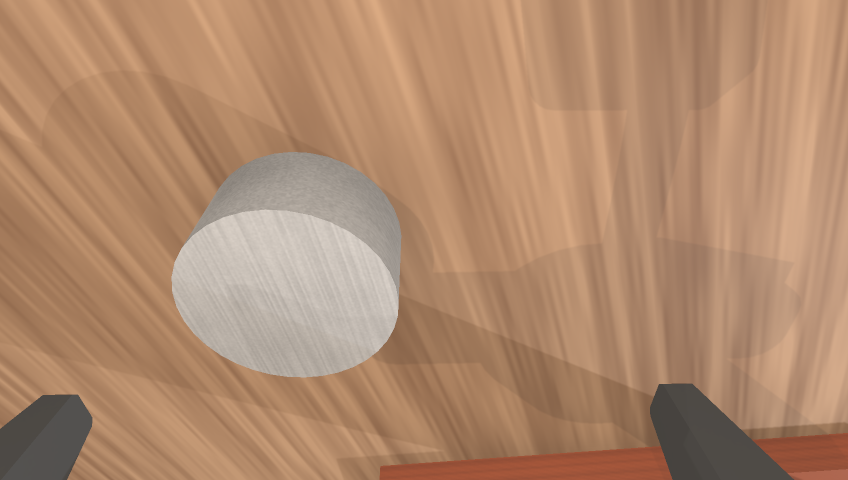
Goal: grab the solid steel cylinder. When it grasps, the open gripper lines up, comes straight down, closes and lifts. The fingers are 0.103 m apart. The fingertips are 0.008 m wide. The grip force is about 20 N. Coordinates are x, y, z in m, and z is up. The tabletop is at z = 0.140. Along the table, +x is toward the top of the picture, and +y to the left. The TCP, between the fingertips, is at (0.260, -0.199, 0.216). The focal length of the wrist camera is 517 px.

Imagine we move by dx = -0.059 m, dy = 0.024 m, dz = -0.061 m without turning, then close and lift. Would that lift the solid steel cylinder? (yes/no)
no
